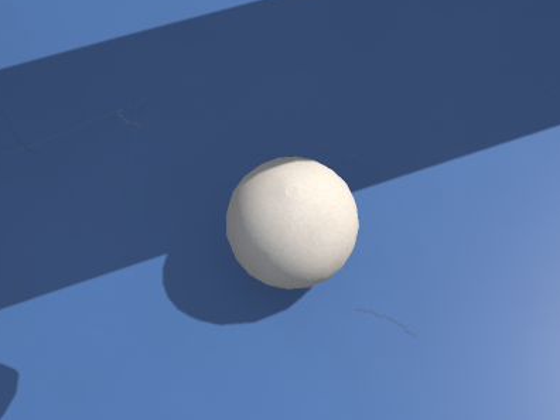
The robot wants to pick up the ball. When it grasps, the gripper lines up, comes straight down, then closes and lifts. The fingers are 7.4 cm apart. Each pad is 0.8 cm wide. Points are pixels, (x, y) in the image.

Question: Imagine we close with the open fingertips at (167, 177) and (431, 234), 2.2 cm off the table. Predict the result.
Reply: It's held firmly, and lifts cleanly.
